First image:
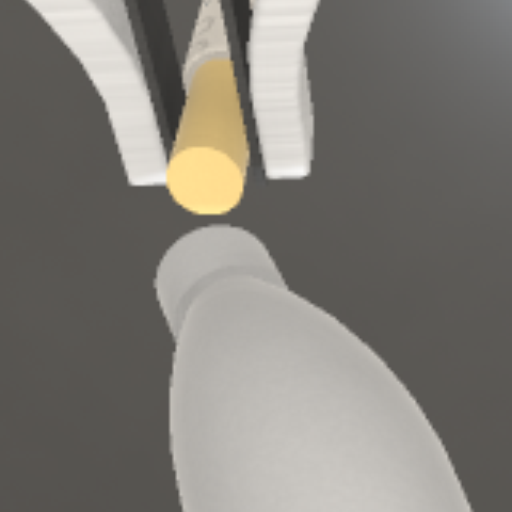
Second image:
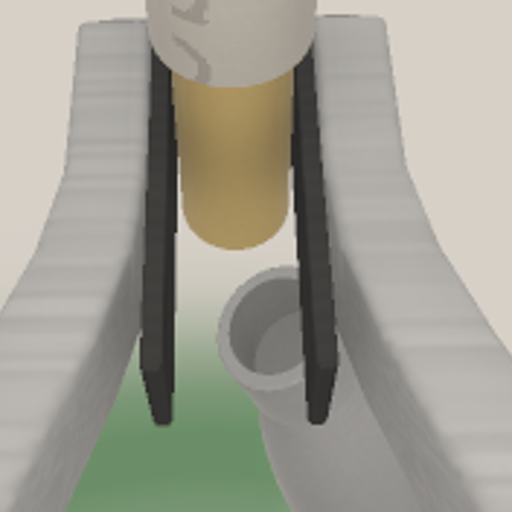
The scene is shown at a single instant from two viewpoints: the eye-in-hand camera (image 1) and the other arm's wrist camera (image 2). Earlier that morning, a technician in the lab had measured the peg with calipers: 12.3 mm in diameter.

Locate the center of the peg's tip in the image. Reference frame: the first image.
(204, 181)

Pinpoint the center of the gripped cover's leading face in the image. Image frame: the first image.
(214, 278)

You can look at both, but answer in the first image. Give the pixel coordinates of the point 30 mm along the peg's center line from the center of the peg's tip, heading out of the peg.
(179, 295)

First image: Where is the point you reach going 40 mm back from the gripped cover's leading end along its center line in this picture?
(297, 450)

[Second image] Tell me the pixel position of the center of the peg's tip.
(235, 201)

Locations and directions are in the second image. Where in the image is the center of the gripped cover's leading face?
(275, 324)

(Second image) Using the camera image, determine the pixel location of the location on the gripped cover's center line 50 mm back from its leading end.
(385, 472)

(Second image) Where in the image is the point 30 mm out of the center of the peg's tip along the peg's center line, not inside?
(238, 327)

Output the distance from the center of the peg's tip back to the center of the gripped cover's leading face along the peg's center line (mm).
28 mm

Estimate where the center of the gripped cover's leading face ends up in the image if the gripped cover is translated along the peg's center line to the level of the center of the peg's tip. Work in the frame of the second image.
(278, 207)

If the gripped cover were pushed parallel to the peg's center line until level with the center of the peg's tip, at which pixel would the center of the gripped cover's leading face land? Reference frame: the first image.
(234, 175)

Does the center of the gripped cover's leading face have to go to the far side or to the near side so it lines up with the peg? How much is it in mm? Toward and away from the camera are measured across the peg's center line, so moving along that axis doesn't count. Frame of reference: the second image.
far side, 1 mm

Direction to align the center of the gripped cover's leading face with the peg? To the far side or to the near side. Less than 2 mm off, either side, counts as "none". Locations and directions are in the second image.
none

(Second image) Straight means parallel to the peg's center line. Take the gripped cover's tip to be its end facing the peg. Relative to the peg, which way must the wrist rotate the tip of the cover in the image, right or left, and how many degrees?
Right, 21 degrees

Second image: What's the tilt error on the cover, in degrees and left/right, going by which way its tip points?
21° left

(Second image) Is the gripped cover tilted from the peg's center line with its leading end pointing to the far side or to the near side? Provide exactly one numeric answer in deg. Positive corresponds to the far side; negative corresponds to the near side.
1

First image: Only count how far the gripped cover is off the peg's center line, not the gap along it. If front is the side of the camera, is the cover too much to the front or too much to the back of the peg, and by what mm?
Too much to the front, 3 mm.

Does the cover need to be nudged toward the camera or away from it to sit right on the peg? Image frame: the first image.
Away from it
